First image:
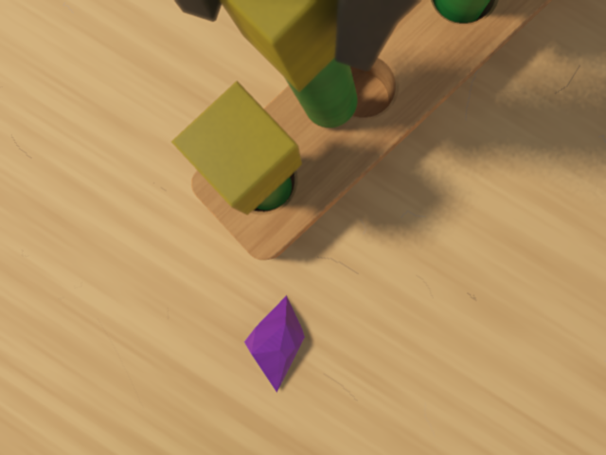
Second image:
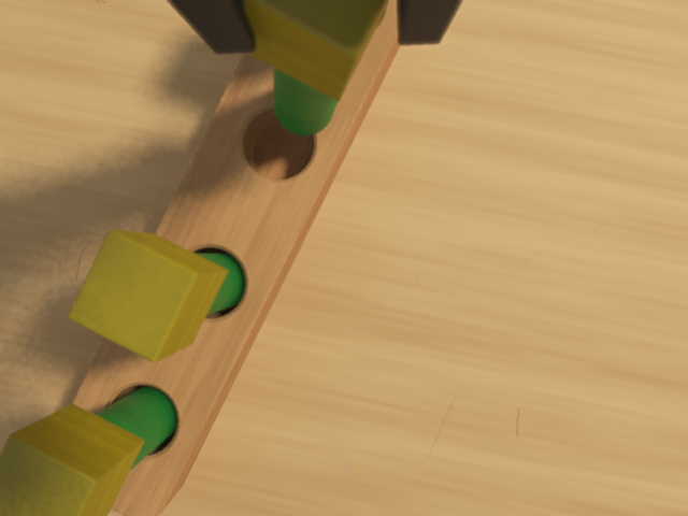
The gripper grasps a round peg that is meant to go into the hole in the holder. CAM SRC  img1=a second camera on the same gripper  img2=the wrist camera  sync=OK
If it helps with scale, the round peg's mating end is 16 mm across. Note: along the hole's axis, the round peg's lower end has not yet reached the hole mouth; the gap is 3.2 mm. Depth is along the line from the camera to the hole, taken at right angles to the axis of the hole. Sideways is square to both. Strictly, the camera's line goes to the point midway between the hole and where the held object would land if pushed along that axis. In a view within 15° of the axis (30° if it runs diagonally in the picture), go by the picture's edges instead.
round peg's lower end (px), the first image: (330, 101)
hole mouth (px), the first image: (363, 84)
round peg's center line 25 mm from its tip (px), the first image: (316, 67)
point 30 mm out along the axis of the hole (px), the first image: (375, 42)
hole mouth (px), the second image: (277, 143)
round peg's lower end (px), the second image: (304, 105)
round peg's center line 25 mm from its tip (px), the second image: (310, 71)
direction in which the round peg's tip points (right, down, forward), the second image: [-0.13, 0.02, 0.99]
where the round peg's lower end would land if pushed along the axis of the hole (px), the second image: (305, 108)
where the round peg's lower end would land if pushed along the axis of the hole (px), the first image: (330, 104)
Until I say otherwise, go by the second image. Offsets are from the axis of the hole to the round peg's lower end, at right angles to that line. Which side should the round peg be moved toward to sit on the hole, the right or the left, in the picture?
left
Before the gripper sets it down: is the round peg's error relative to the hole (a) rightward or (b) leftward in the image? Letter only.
a
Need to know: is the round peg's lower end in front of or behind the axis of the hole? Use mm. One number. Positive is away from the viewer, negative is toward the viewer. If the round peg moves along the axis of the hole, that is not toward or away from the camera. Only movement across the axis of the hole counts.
4.4
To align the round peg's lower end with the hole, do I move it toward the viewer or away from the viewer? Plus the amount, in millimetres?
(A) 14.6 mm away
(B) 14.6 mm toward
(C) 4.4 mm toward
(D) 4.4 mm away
C
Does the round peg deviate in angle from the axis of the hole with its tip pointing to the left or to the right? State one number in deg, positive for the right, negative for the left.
-9
